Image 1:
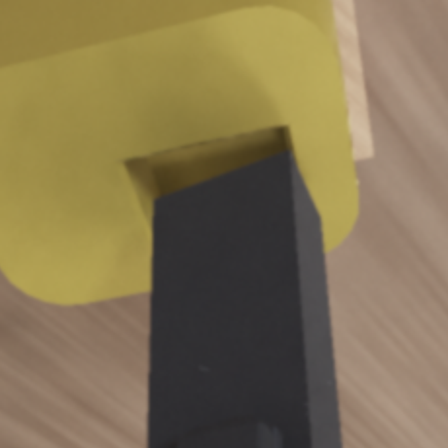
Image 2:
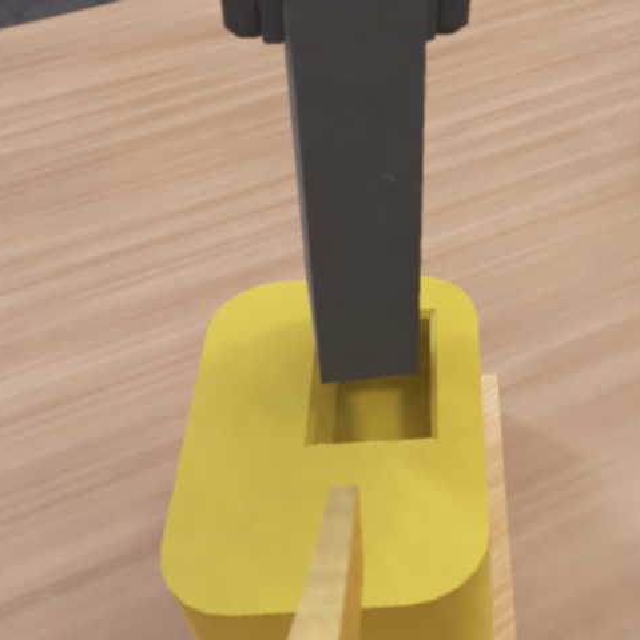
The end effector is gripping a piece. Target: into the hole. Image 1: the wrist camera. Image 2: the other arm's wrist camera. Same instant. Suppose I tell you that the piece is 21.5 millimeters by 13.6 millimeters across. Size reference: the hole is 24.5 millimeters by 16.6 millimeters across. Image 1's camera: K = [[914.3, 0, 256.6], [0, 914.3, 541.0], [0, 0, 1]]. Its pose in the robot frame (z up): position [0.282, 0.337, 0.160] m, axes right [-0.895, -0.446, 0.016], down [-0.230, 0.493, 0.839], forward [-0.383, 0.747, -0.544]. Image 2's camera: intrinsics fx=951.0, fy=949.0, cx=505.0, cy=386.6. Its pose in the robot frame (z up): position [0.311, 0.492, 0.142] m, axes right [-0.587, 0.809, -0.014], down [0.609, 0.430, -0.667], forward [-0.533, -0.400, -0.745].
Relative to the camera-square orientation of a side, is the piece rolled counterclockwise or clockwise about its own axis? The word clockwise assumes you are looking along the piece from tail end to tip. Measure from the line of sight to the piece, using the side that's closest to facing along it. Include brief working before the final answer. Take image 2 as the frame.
Across its tip, its midline runs from (313, 329) to (406, 320)
Square to the camera, that would run from (312, 326) to (406, 323)
So it's rolled about 6° counterclockwise
=> Counterclockwise
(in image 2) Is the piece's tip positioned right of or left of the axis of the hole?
Left
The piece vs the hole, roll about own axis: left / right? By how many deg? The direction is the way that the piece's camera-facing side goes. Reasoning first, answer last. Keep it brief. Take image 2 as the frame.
Across its tip, its midline runs from (313, 329) to (406, 320)
Matched to the hole, that would run from (313, 324) to (406, 325)
So it's rolled about 10° right
=> Right, 10°
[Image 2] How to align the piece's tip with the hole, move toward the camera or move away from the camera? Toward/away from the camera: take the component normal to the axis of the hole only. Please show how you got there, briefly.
Image 2: tip at (360, 324), hole at (374, 373)
Image 1: tip at (238, 209), hole at (216, 195)
Let g be the gap along the axis, d the offset away from image 2's camera, and s the offset to the right in image 2
s ≈ -0.8 mm
In image 2 it looks 7.3 mm out along the axis: 0.69 g + 0.73 d = 7.3
In image 1 it looks 1.8 mm out along the axis: 0.59 g - 0.34 d + 0.73 s = 1.8
Solving: g = 6.3 mm, d = 4.0 mm
=> Toward
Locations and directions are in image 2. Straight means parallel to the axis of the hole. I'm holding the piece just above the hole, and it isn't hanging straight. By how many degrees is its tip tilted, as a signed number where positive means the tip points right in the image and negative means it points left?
-6°
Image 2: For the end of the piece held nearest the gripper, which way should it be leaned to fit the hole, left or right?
left
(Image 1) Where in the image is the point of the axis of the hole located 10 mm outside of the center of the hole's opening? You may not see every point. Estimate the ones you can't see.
(215, 238)
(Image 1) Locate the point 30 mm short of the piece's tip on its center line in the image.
(244, 370)
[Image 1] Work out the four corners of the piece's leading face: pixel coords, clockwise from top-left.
(152, 199), (289, 149), (321, 218), (193, 261)
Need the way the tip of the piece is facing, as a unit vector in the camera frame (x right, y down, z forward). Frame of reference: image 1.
[-0.03, -0.89, 0.46]
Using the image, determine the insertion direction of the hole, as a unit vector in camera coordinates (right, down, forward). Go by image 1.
[-0.02, -0.84, 0.54]
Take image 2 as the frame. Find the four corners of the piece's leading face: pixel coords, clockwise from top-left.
(306, 280), (395, 272), (418, 373), (320, 384)
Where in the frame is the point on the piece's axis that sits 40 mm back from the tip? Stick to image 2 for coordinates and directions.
(350, 76)
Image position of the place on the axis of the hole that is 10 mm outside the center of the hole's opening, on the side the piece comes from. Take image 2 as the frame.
(366, 325)
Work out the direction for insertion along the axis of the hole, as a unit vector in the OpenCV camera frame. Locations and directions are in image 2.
[0.01, 0.67, 0.75]
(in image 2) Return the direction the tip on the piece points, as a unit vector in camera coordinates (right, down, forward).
[-0.08, 0.67, 0.74]
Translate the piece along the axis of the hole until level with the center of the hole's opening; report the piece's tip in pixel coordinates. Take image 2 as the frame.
(365, 354)
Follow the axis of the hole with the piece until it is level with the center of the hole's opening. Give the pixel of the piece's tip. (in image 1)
(238, 182)
